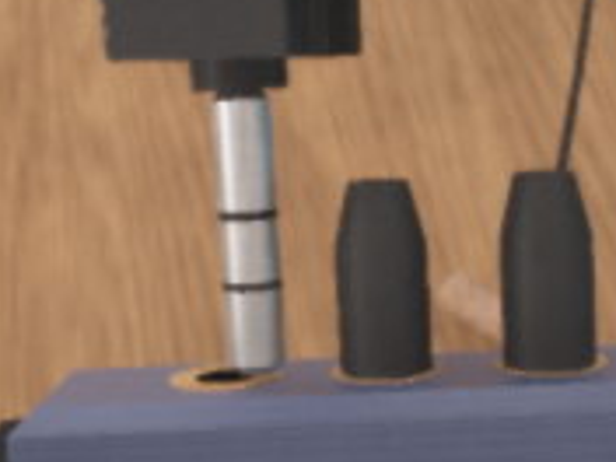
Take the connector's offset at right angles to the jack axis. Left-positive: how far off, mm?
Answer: -4 mm

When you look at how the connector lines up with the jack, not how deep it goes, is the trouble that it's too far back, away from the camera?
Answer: No

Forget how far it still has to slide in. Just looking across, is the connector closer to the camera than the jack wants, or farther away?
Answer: closer

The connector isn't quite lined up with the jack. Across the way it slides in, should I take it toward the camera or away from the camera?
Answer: away
